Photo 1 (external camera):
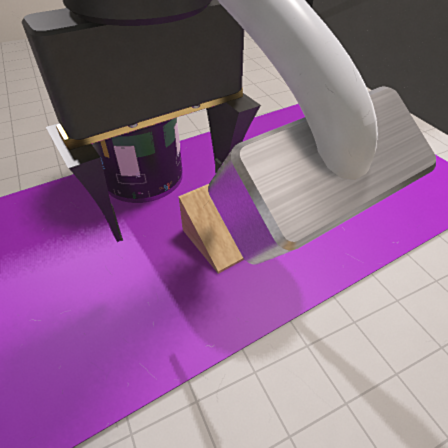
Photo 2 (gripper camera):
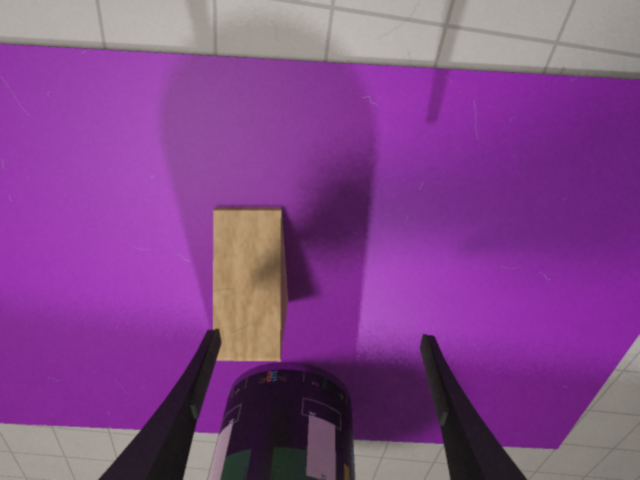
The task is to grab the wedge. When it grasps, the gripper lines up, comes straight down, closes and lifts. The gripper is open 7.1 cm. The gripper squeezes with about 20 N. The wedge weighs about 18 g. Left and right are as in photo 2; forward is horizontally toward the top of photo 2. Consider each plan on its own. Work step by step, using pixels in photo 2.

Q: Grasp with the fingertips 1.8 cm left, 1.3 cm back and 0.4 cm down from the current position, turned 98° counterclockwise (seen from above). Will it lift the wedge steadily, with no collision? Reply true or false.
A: Open fingertips: [253, 280] and [289, 408]
Their height above the table: 4.2 cm
Way in: clear.
Between the pads: nothing. They close 0.6 cm short of it.
Answer: false

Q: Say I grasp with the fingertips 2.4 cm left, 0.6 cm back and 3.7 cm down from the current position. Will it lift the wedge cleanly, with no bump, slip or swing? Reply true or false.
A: Open fingertips: [188, 282] and [347, 286]
Their height above the table: 0.9 cm
Way in: clear.
The fingers overlap it by 1.8 cm from their tips.
Width at the pads: 2.7 cm
Once gripped, the pads press on it head-on.
Weight: about 18 g
Center of mass: [251, 288], 0.1 cm horizontally from the middle of where it's gripped
The pads can hold that.
Answer: true

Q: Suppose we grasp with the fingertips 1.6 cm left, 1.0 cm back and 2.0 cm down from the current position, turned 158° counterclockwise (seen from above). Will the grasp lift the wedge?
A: Open fingertips: [199, 290] and [360, 342]
Their height above the table: 2.5 cm
Way in: clear.
The fingers overlap it by 0.4 cm from their tips.
They meet a corner or a slope.
That's too steep for friction to hold.
Answer: No

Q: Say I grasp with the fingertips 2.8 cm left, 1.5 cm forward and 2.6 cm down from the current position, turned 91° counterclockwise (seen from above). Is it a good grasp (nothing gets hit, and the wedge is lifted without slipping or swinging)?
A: Open fingertips: [238, 175] and [257, 325]
Their height above the table: 2.0 cm
Way in: a finger hits the wedge at [245, 356].
Answer: No
